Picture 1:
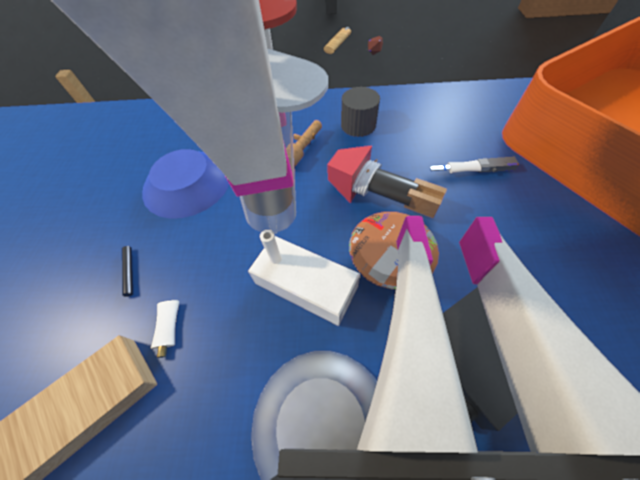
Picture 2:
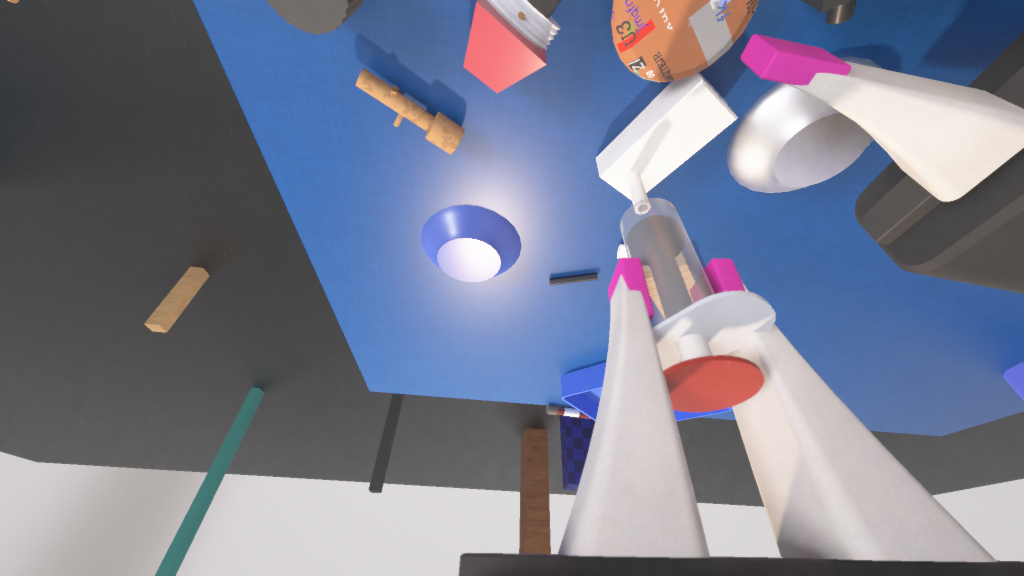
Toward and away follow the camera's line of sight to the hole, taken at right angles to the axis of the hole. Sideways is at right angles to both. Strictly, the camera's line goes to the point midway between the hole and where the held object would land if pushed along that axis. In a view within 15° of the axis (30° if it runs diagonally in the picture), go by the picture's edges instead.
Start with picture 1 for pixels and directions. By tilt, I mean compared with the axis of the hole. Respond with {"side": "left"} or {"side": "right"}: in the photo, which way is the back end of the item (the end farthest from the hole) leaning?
{"side": "right"}

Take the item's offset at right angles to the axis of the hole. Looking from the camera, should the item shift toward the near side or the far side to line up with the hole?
Near side

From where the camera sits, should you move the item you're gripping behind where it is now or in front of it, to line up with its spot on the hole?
In front

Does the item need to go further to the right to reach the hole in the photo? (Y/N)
N

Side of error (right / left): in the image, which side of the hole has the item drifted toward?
Right

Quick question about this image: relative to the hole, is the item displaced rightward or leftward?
It's displaced rightward.
